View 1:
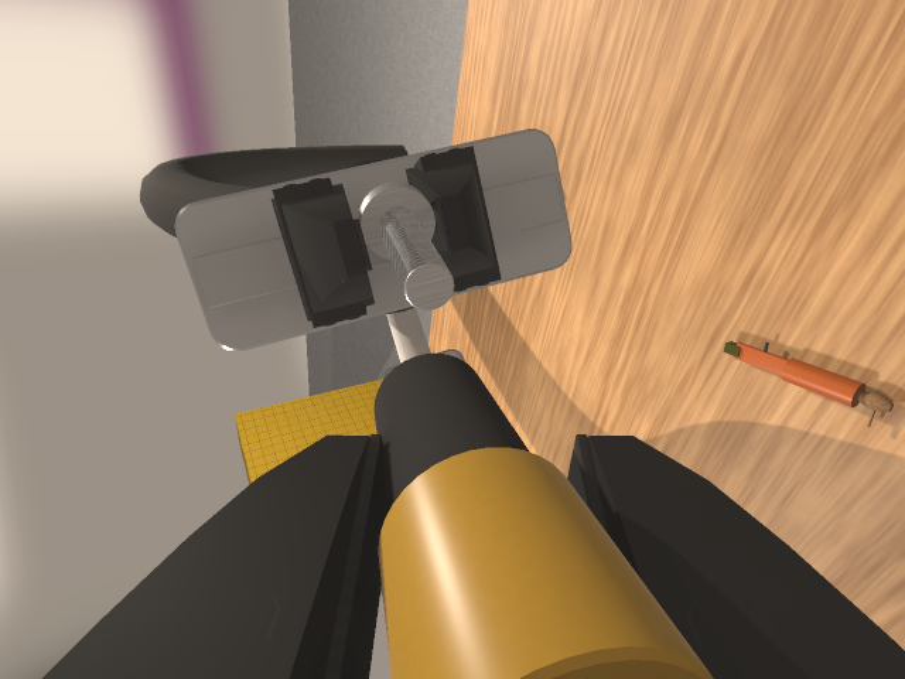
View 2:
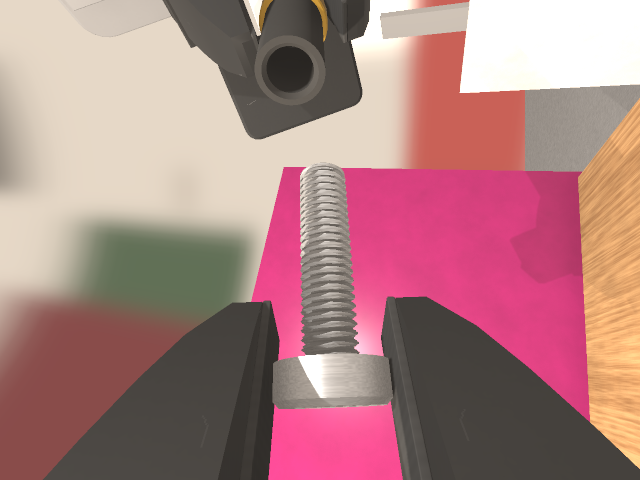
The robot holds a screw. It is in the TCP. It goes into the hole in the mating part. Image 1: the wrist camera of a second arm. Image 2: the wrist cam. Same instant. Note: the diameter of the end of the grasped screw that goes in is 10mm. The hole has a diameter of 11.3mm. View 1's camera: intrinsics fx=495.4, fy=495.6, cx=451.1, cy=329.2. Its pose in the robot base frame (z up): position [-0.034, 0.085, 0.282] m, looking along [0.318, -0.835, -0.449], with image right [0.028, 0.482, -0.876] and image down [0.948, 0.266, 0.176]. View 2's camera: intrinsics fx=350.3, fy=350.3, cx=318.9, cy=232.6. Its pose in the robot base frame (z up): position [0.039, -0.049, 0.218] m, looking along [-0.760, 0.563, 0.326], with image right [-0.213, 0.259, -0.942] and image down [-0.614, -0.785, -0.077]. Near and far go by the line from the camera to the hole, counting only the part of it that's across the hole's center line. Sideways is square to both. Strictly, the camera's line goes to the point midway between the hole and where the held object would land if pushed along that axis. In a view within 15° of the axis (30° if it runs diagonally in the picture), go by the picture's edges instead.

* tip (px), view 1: [430, 288]
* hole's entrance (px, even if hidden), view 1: [431, 406]
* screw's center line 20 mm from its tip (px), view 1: [411, 250]
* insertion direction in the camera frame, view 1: [0.21, 0.30, -0.93]
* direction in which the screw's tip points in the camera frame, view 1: [0.24, 0.49, -0.84]
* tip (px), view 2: [322, 175]
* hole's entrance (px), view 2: [290, 73]
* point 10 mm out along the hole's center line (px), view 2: [288, 95]
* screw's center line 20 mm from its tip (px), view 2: [326, 261]
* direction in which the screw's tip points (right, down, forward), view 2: [-0.03, -0.89, 0.46]
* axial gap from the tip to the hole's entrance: 24.6 mm
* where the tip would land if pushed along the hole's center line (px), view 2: [319, 112]
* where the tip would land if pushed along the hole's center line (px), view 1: [459, 327]

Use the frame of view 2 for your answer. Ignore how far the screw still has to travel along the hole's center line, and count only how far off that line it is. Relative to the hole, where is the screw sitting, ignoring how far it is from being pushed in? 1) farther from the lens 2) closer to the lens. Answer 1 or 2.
1

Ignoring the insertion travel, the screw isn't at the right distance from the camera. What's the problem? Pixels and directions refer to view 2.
It's too far from the camera.

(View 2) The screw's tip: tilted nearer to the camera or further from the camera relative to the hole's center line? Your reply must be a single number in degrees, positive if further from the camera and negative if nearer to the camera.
-11.8

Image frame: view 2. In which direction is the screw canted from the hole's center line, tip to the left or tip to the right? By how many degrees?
1.3° left

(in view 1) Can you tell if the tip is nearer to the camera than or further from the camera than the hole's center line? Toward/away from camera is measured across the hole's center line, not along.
nearer

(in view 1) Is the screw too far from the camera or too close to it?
Too close to the camera, by 8.9 mm.
